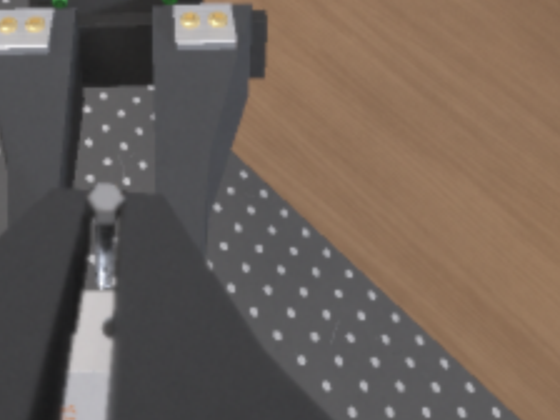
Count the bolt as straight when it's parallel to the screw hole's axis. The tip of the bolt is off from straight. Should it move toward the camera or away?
away

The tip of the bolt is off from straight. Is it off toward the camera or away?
toward

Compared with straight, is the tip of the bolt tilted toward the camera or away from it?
The tip is tilted 2° toward the camera.

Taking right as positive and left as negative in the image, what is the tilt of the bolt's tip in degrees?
-5°

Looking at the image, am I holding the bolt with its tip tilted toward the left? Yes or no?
Yes

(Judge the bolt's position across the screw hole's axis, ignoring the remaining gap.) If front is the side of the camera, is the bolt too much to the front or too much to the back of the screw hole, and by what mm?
Too much to the front, 1.9 mm.

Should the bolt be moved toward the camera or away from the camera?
away from the camera

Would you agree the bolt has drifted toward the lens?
Yes
